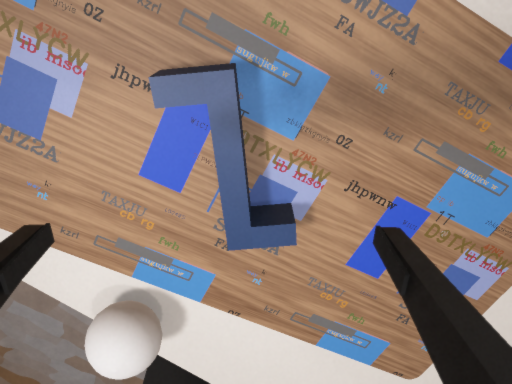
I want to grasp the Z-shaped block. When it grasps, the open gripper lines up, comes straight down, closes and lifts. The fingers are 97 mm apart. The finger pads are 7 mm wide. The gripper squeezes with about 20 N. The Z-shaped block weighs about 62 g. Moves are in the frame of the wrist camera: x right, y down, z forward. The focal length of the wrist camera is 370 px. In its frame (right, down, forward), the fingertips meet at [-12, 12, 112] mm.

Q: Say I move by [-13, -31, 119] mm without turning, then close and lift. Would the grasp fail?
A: No.
